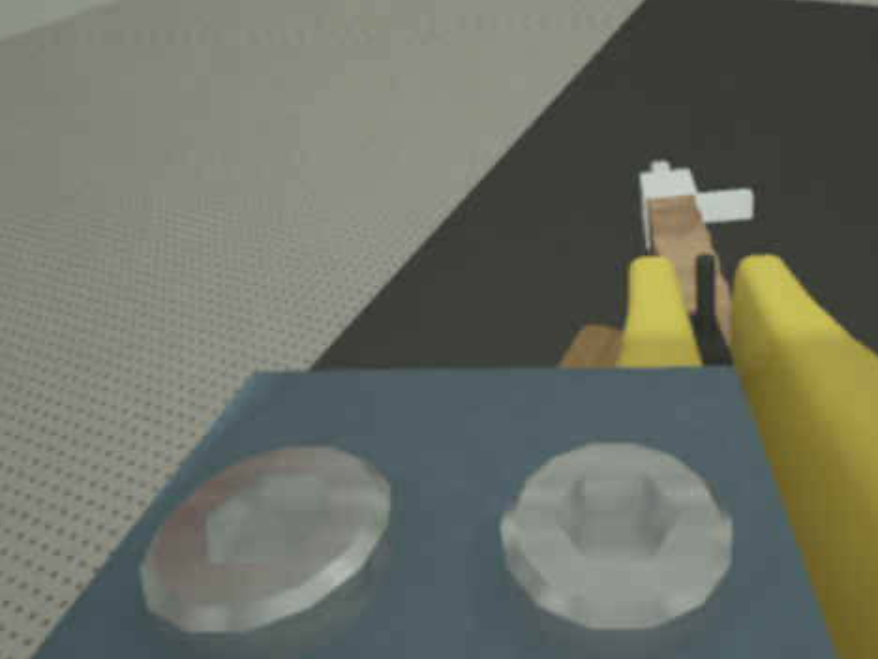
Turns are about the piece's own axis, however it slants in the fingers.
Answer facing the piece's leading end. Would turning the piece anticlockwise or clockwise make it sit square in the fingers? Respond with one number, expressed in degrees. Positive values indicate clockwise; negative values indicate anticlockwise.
-5
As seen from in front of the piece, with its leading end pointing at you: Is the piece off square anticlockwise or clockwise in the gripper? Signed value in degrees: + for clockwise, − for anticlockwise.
5
